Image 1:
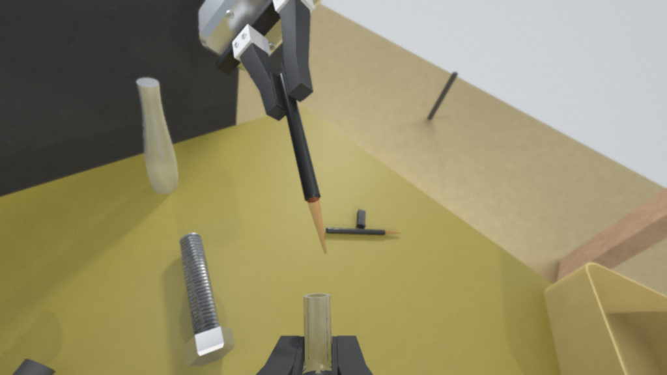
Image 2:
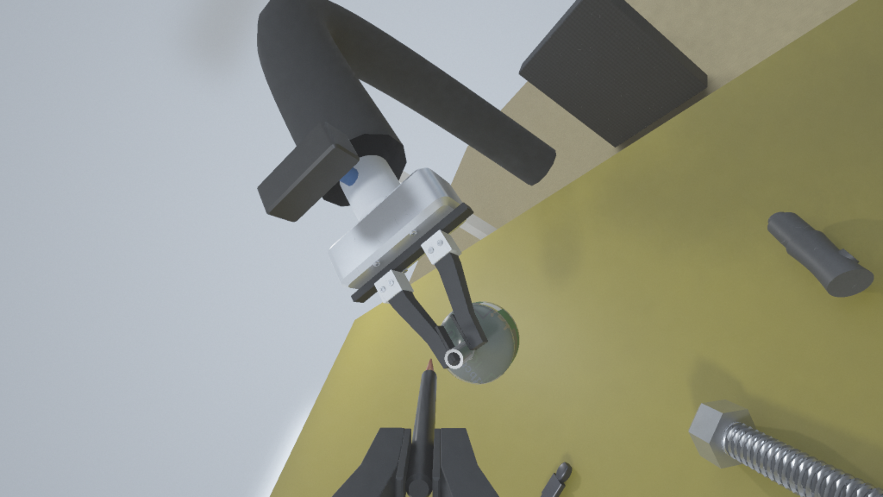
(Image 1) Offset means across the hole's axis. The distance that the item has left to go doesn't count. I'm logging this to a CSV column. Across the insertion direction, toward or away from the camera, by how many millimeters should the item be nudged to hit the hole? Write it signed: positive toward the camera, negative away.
-6.9
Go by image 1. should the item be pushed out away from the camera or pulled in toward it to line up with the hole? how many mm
pushed out away from the camera, 6.9 mm
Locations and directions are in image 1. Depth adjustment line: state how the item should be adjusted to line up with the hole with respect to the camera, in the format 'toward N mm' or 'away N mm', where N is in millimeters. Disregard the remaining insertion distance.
away 6.9 mm
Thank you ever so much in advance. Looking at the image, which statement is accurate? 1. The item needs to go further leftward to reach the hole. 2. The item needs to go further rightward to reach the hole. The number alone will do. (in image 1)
1
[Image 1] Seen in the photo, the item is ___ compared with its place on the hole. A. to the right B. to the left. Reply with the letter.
A
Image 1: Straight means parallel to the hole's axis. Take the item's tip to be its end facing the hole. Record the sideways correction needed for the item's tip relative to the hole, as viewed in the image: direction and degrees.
Left, 11.3°
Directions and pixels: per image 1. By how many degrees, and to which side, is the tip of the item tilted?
11.3° to the right
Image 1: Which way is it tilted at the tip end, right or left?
right
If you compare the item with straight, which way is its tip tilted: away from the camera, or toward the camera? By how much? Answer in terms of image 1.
Toward the camera, 16.4 degrees
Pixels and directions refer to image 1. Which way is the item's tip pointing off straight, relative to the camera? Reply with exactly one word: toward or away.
toward
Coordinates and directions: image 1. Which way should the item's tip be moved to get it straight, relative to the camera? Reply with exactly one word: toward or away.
away
